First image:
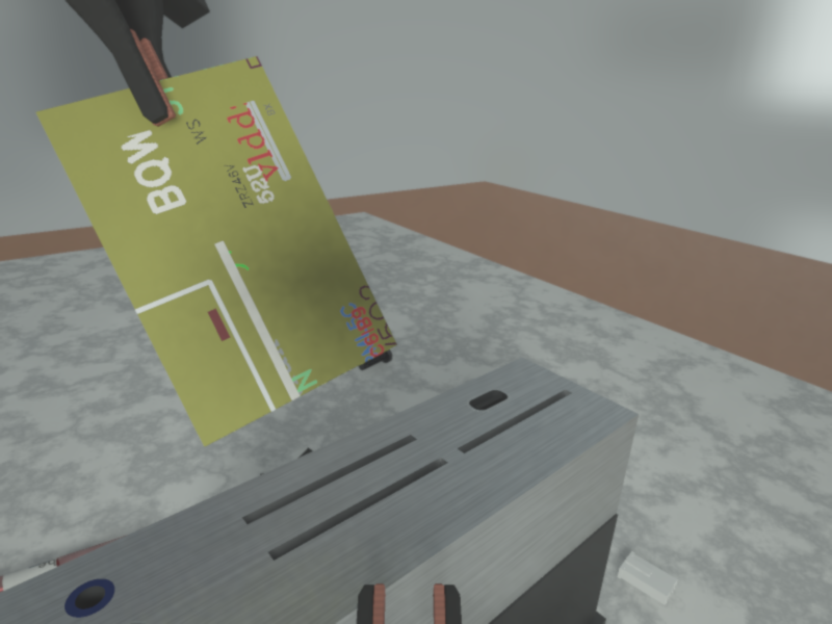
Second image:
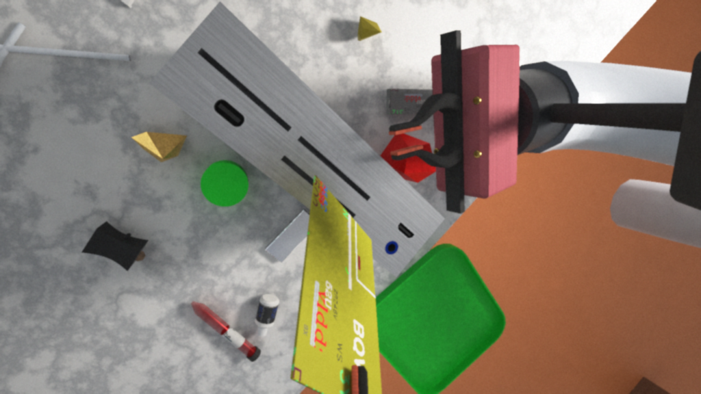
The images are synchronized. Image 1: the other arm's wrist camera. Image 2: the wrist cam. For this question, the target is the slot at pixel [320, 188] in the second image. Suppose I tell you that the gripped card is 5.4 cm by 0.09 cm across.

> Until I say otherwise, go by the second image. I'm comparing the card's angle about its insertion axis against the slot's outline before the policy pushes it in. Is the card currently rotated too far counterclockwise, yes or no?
No.
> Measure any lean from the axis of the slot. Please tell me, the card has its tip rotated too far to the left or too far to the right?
Too far to the right.
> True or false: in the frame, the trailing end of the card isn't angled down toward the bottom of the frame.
False
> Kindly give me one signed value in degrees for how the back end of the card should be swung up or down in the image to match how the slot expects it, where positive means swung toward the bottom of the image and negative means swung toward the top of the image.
-30°
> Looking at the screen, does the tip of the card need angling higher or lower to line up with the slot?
Lower
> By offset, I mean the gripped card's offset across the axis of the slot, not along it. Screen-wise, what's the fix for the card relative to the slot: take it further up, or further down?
Take it further up on the screen.
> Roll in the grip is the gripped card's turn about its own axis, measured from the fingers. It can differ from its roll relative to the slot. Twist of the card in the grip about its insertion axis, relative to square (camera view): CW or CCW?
CCW
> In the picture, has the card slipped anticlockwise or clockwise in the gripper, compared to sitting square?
anticlockwise
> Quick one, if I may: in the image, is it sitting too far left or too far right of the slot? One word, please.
right
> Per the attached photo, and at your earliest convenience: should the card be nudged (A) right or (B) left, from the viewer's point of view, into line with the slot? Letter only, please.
B
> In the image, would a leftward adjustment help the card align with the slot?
Yes
